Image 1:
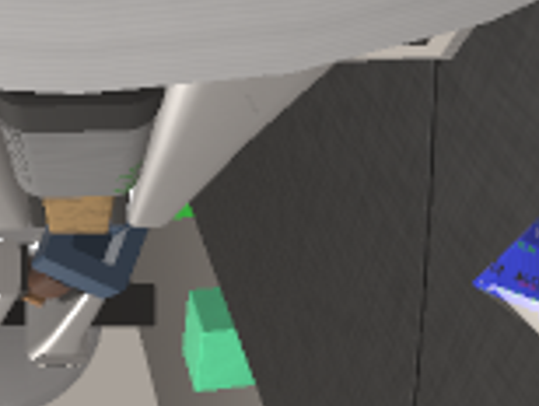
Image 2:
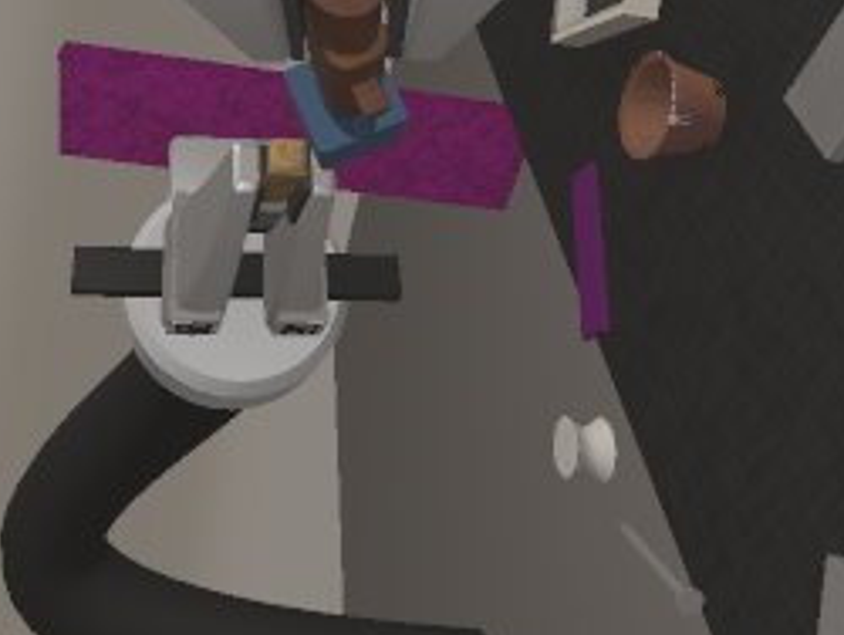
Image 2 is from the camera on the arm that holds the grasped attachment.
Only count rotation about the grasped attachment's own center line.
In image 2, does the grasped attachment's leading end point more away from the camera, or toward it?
away

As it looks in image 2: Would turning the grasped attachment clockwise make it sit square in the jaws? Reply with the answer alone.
yes
